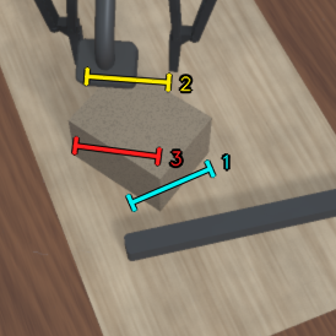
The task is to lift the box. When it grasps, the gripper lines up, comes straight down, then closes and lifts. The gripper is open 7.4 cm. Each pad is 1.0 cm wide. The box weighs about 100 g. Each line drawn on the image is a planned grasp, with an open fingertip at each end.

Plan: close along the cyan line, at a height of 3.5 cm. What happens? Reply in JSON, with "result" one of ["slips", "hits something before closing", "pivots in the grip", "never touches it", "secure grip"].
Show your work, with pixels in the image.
Open fingertips: [131, 202] and [210, 168]
Way in: clear.
The fingers overlap it by 2.3 cm from their tips.
They meet a corner or a slope.
That's too steep for friction to hold.
Answer: {"result": "slips"}
